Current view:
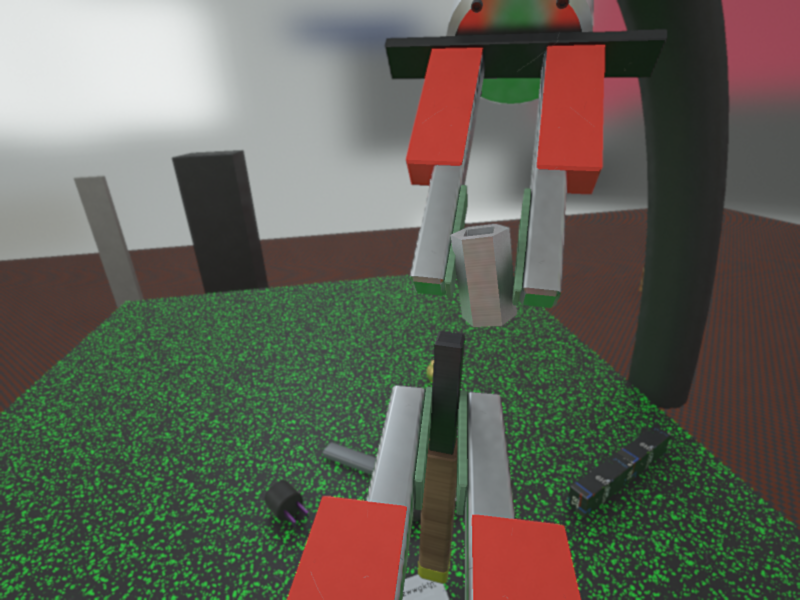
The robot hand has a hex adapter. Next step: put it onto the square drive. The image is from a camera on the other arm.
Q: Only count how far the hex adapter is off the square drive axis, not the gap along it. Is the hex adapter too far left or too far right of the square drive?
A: right
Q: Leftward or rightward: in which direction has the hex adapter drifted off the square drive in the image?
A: Rightward
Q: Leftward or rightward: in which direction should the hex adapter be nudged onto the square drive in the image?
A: Leftward
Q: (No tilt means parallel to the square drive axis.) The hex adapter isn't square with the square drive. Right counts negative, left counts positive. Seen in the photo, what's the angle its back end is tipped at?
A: 12°
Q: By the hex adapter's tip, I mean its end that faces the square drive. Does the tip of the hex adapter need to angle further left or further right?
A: Further left
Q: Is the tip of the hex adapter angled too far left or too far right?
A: Too far right
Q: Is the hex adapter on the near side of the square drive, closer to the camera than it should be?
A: No
